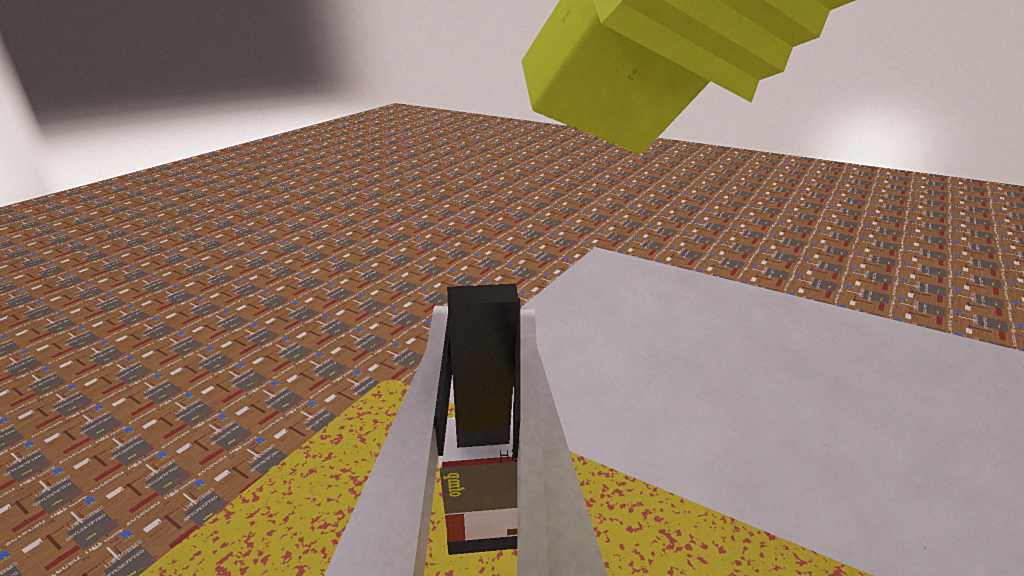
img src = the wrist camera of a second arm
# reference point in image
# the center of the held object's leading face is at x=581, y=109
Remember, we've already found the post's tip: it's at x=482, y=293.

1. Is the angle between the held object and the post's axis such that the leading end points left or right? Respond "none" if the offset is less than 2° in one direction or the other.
left

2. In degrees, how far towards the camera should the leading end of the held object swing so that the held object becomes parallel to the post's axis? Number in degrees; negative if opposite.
+4

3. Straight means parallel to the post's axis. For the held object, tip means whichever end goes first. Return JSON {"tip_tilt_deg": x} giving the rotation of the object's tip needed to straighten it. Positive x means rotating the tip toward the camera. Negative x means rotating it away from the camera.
{"tip_tilt_deg": 4}

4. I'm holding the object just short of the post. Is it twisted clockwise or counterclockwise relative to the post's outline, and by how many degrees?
Counterclockwise, 4 degrees.

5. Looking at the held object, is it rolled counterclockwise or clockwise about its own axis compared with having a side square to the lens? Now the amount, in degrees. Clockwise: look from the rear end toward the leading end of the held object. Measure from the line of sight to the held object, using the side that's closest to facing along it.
counterclockwise, 33°

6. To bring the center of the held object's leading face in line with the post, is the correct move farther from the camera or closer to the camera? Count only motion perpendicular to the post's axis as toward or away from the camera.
closer

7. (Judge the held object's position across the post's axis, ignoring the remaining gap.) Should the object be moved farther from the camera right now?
No

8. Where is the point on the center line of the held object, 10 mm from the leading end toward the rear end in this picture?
x=645, y=28

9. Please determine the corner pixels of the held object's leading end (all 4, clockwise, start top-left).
x=518, y=60, x=624, y=108, x=642, y=157, x=530, y=112

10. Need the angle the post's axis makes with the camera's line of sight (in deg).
44°

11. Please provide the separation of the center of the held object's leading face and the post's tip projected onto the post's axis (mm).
26 mm

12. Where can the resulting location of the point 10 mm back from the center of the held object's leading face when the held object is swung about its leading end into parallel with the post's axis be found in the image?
x=595, y=9

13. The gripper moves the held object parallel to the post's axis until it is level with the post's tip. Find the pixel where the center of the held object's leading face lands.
x=558, y=283

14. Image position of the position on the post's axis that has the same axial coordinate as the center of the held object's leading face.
x=482, y=117

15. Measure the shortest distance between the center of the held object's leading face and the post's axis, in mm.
10 mm
